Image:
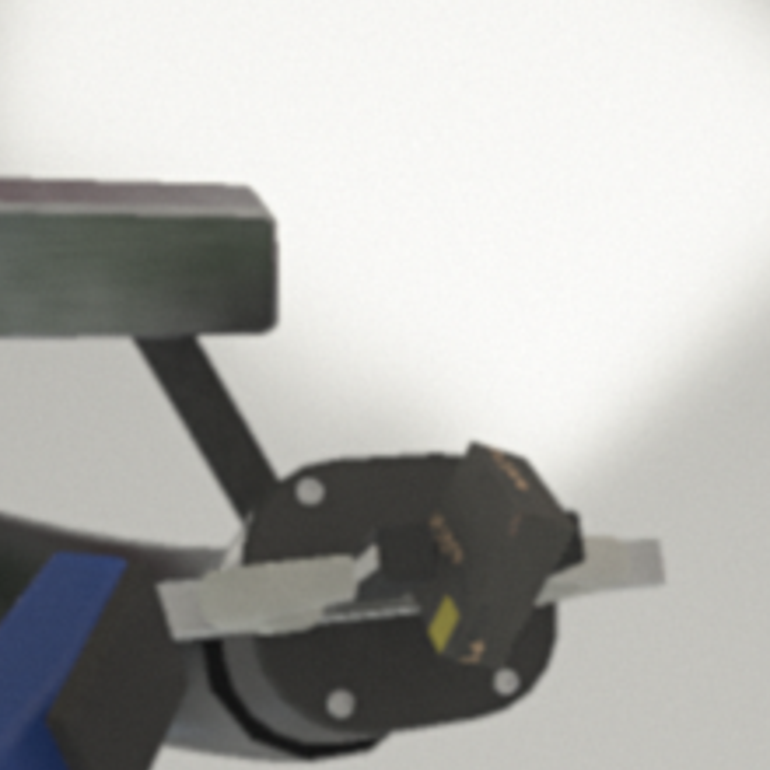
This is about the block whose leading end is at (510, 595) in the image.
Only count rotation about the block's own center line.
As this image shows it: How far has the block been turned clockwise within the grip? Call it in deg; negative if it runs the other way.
20

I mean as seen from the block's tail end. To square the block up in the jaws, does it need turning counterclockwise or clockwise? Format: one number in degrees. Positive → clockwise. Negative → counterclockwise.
20

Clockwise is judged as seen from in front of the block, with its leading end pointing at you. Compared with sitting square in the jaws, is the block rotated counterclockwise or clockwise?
clockwise

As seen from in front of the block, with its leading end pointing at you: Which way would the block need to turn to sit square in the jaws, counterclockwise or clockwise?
counterclockwise
